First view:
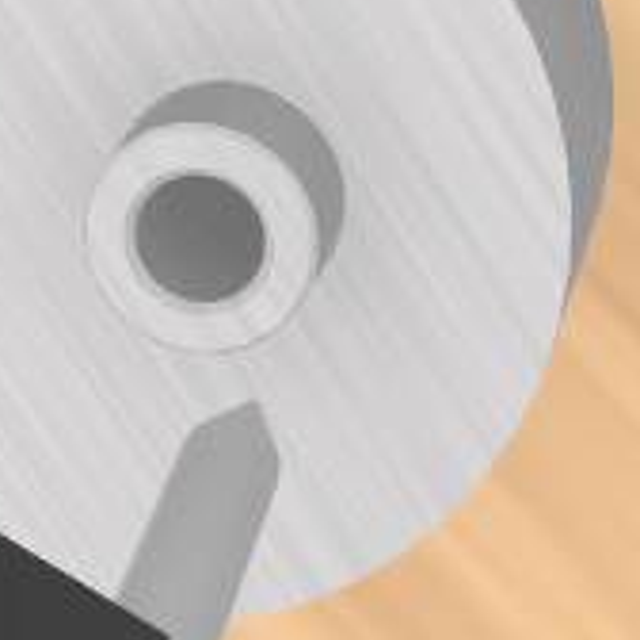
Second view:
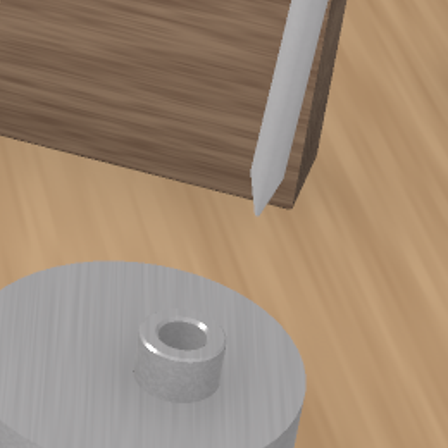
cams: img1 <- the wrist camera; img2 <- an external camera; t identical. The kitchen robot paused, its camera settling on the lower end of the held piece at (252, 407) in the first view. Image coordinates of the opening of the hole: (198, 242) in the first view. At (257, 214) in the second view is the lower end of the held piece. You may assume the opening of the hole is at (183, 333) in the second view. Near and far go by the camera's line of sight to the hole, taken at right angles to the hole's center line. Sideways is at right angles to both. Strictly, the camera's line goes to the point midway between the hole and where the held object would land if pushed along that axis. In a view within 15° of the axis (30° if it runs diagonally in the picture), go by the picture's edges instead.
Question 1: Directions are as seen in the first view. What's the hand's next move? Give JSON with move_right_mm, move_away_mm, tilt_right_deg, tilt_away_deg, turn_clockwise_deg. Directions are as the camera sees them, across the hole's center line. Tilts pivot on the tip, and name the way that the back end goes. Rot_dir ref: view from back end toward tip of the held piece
{"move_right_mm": -7.1, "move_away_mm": 5.2, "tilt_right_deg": -3, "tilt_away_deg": 2, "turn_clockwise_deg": 0}
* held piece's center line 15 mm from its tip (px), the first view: (204, 526)
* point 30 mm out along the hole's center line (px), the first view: (67, 438)
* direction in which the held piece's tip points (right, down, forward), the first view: [0.13, -0.41, 0.90]
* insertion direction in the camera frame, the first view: [0.19, -0.41, 0.89]
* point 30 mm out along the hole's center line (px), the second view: (208, 176)
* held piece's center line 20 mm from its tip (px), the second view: (284, 104)
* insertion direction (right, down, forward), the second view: [-0.08, 0.79, 0.60]
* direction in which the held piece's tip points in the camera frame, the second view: [-0.13, 0.77, 0.62]
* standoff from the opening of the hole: 26.6 mm
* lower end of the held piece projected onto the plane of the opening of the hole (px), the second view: (232, 353)
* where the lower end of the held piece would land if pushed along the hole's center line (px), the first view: (346, 235)
